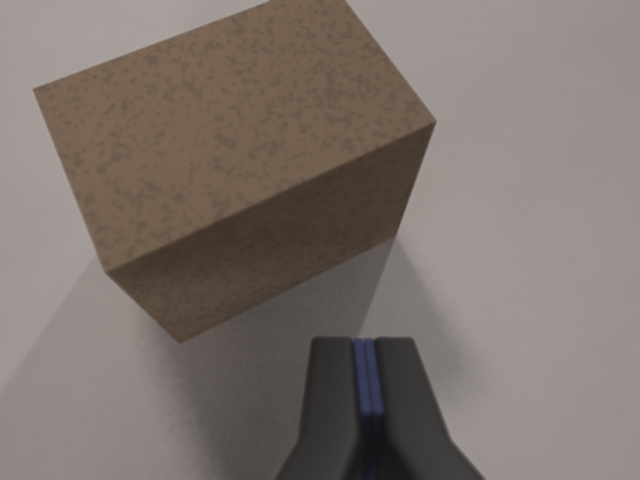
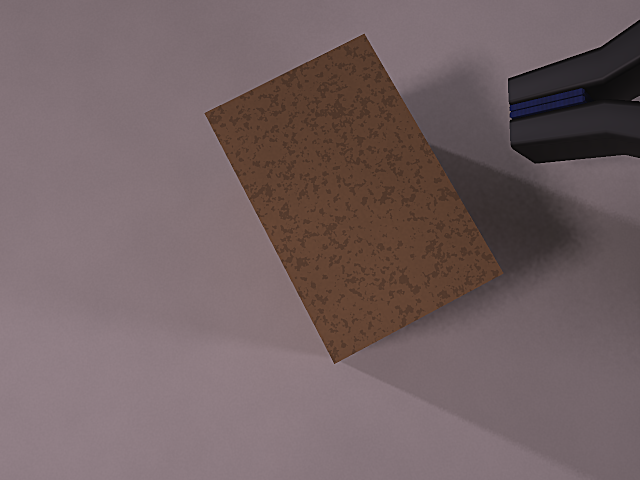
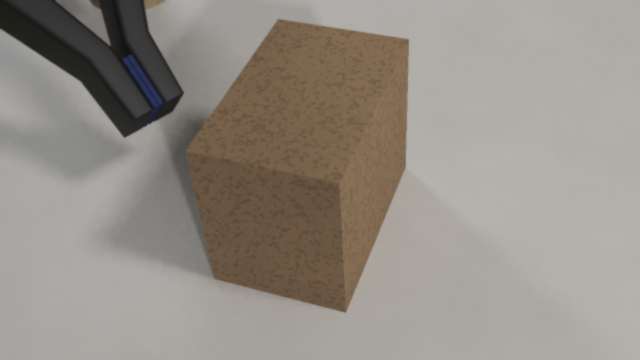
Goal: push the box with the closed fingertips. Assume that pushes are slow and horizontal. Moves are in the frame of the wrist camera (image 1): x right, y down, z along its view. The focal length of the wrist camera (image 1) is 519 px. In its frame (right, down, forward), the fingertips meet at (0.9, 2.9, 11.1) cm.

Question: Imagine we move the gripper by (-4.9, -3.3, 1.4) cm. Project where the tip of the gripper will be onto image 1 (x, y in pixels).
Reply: (151, 224)

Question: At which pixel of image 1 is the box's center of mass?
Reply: (248, 176)

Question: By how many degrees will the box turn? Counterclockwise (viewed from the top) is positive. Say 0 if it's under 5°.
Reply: -33
